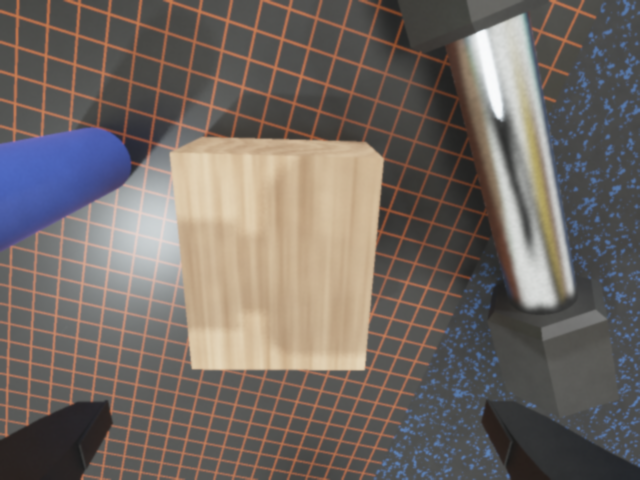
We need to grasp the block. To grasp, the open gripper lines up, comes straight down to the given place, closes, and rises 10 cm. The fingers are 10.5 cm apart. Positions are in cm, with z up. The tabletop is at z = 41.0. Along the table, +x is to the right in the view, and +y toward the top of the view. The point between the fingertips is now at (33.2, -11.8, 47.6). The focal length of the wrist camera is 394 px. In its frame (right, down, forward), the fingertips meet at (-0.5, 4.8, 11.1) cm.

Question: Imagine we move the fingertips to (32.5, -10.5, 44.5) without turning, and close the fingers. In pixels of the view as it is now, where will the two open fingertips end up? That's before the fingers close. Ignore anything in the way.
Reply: (126, 312) and (431, 314)

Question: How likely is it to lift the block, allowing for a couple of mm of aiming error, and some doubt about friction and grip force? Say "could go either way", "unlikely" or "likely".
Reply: could go either way

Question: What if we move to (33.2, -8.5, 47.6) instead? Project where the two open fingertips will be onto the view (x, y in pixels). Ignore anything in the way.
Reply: (85, 307) and (502, 311)

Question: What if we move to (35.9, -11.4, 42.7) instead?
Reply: (236, 305) and (498, 308)

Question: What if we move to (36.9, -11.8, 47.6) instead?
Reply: (243, 408) and (607, 407)

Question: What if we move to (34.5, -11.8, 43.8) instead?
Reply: (194, 330) and (474, 332)

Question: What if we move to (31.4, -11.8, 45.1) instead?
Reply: (90, 354) and (400, 355)

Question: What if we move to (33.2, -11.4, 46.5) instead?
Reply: (126, 372) and (469, 372)
